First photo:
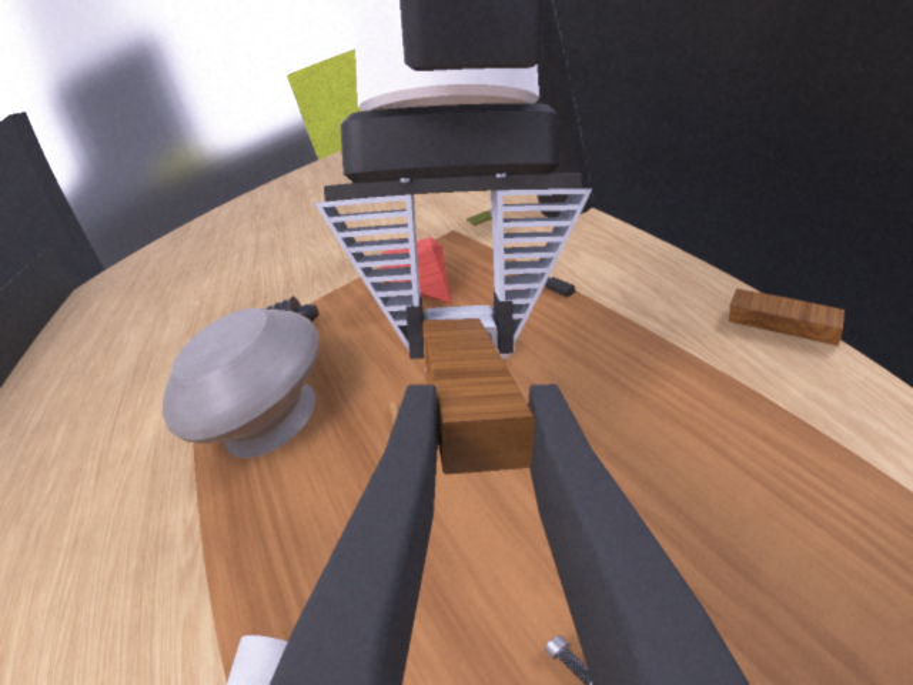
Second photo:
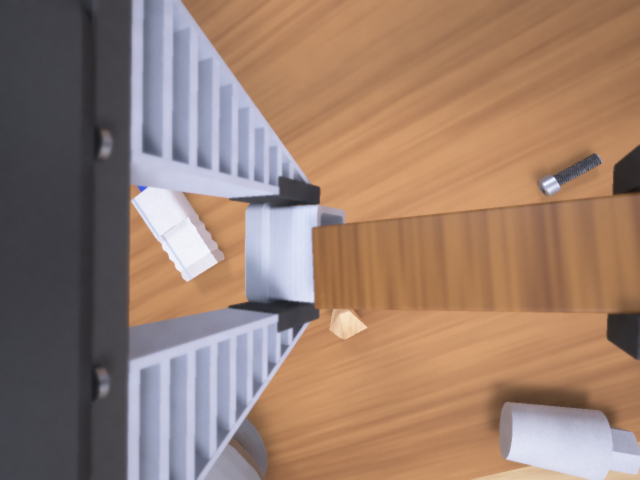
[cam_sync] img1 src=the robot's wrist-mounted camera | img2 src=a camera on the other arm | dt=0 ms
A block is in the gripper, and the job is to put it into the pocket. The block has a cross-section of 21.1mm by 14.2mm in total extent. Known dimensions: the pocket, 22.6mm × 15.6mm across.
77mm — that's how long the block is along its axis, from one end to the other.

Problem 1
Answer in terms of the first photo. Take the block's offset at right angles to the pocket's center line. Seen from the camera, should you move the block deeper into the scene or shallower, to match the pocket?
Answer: Deeper
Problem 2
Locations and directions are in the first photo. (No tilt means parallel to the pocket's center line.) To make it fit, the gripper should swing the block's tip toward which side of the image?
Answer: Right
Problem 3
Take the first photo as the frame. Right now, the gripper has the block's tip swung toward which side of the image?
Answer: Left
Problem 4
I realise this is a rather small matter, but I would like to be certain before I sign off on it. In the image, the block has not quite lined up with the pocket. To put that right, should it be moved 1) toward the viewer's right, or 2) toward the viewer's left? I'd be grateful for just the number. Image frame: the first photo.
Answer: 1
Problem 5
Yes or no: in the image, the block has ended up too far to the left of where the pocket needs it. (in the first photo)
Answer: Yes
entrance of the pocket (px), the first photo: [462, 352]
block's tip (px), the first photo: [451, 337]
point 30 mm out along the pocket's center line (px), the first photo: [467, 388]
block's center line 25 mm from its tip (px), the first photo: [460, 362]
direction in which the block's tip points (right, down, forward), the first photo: [-0.12, -0.33, 0.94]
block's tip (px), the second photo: [325, 267]
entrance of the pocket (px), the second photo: [332, 253]
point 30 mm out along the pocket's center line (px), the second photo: [439, 255]
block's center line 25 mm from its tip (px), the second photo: [417, 263]
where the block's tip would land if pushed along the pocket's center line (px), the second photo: [321, 267]
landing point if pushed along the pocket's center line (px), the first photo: [451, 336]
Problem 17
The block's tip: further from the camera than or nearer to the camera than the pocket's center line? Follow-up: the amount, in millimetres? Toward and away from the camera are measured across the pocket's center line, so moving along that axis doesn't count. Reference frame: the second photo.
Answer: 6.7 mm nearer
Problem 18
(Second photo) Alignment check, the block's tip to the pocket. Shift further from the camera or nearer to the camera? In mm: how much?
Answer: 6.7 mm further
